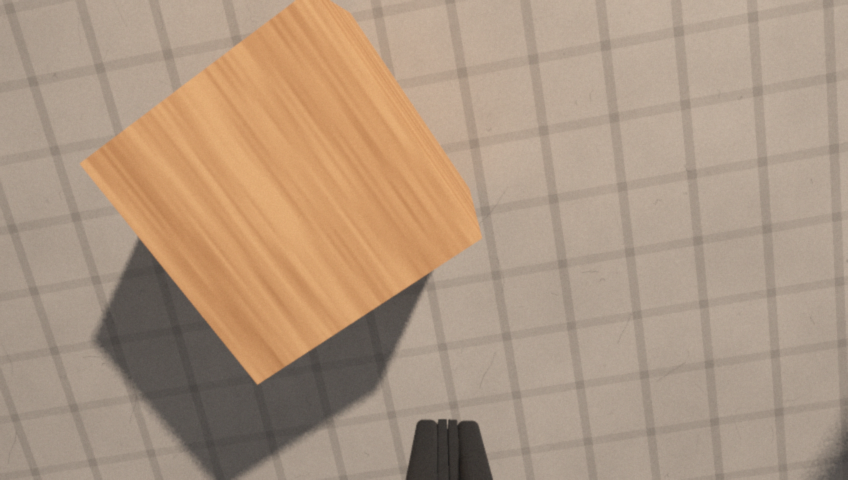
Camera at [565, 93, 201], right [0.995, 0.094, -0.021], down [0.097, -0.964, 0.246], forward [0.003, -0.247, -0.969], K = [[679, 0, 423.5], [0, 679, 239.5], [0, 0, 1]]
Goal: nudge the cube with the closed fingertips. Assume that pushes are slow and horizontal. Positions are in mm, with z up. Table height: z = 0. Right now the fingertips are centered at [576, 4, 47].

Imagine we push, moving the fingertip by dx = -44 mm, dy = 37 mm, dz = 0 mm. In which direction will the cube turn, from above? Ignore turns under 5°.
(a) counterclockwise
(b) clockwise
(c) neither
b
